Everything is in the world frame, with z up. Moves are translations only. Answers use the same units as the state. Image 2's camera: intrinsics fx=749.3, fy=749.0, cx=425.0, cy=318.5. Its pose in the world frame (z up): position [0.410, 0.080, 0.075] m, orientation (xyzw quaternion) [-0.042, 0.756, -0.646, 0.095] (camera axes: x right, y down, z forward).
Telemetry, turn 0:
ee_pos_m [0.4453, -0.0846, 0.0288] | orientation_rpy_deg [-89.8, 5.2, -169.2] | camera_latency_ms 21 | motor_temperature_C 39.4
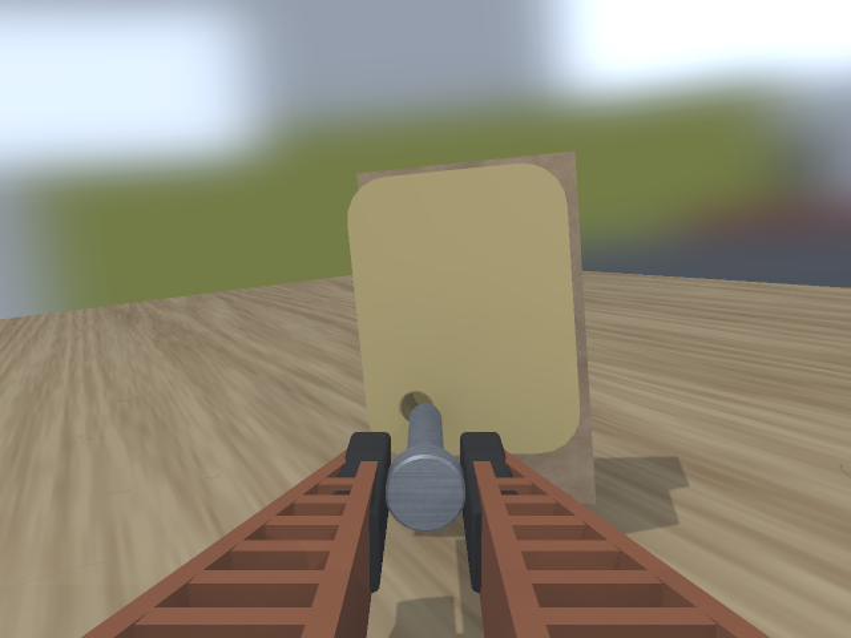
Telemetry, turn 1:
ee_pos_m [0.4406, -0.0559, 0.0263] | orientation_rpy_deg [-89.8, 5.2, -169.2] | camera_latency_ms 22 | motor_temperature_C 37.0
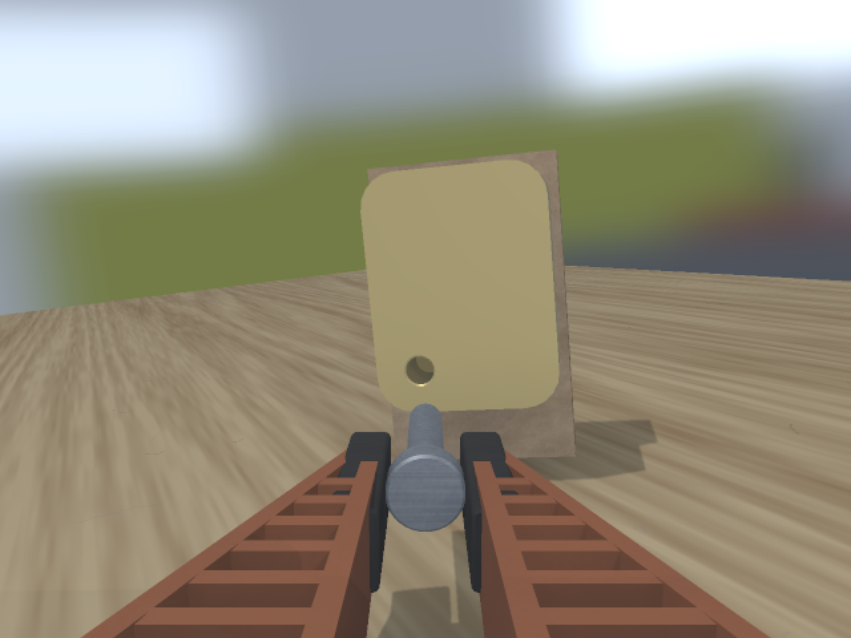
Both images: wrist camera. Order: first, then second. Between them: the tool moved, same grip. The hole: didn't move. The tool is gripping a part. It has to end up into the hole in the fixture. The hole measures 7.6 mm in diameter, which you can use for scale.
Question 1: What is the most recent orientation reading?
[-89.8, 5.2, -169.2]
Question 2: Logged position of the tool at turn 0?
[0.4453, -0.0846, 0.0288]
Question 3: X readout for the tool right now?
0.4406
